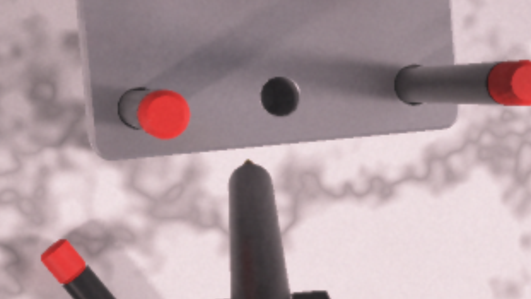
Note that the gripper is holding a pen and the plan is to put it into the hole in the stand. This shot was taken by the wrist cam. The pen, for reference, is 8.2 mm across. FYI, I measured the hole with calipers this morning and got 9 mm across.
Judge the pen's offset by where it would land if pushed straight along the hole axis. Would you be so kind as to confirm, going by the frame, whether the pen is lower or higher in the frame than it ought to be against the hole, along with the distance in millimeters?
Lower, 12.7 mm
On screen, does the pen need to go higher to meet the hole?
Yes
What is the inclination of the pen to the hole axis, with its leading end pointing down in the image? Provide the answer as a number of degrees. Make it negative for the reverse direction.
-11
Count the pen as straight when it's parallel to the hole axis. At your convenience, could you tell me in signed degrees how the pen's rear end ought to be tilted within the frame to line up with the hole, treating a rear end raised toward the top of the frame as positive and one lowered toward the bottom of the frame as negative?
+11°
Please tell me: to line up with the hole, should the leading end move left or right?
right
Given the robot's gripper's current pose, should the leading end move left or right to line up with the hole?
right
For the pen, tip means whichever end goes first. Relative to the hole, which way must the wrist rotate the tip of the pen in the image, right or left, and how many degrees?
Left, 8 degrees
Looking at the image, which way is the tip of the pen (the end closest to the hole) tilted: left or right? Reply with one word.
right
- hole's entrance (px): (280, 96)
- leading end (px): (248, 160)
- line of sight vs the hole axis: 11°
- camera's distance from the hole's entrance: 25.3 cm
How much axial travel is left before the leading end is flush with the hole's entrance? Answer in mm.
Can't tell exactly when looking along the axis: about 19 to 46 mm. A look from the side would settle it.
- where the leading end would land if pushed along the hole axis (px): (227, 152)
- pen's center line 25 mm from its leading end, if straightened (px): (271, 169)
